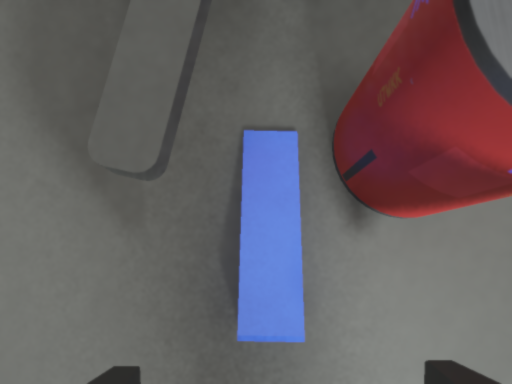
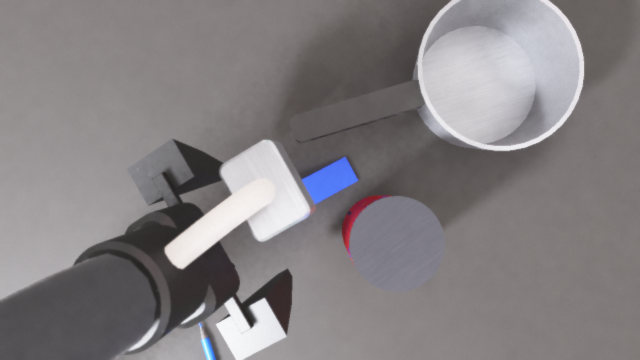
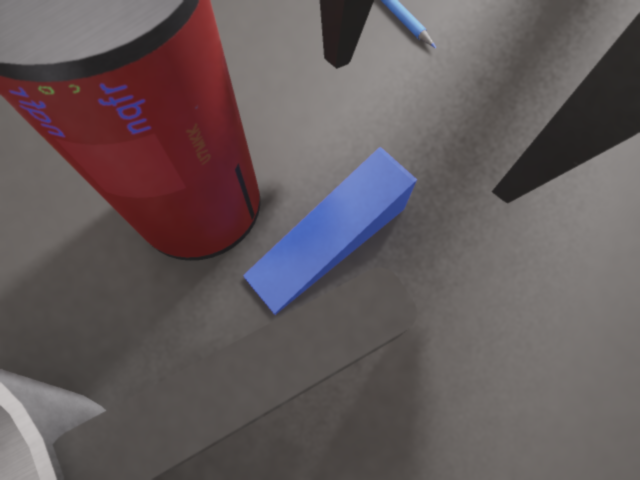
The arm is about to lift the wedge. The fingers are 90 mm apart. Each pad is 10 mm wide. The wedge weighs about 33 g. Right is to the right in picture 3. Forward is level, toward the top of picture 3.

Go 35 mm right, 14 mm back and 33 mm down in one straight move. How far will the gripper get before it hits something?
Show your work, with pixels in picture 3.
Path of the gripper's tip: (413, 122) to (469, 189)
Height above the table: 51 mm to 18 mm
Nothing is in the way.
Answer: All the way
